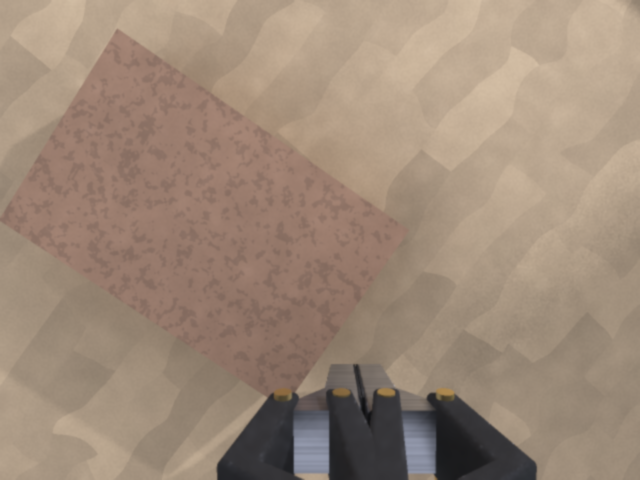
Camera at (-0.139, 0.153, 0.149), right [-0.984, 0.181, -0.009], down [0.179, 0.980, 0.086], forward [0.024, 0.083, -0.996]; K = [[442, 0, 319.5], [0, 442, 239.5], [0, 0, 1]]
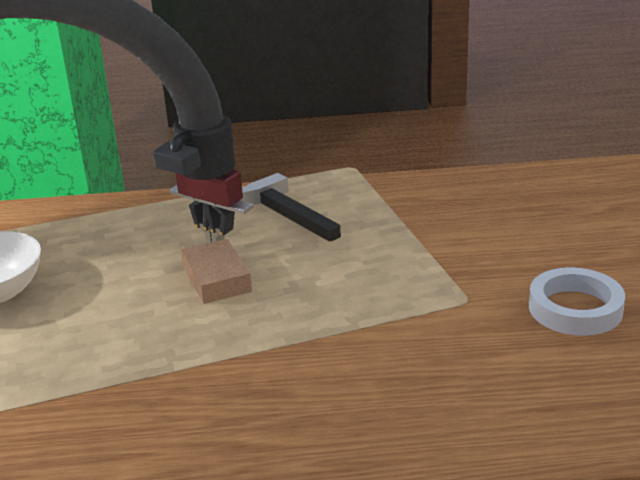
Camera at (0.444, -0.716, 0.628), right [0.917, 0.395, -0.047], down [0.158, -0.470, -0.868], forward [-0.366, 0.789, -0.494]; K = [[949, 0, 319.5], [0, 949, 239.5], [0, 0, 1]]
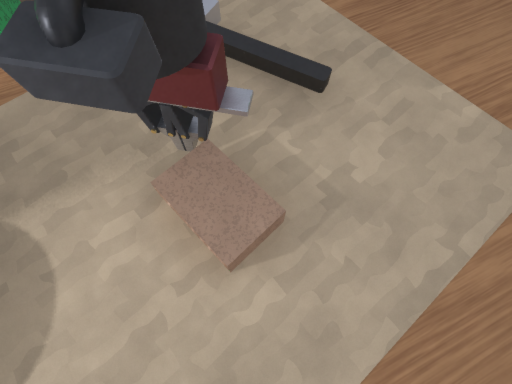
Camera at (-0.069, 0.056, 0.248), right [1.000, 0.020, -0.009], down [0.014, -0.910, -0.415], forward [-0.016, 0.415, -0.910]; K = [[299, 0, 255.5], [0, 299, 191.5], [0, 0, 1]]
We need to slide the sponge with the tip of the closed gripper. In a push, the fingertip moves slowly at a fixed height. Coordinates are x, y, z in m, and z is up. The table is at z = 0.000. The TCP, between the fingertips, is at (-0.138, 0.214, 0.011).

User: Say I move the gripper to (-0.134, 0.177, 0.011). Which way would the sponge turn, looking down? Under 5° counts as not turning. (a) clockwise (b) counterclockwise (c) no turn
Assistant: b

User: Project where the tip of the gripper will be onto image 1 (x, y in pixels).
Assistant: (323, 281)

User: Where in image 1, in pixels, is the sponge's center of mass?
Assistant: (215, 222)

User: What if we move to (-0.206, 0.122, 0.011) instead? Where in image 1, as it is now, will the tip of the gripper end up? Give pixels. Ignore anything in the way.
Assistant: (522, 60)

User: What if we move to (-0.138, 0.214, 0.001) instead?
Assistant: (353, 376)

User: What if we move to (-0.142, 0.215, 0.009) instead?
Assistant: (367, 389)

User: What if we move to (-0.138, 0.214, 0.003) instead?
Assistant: (354, 379)
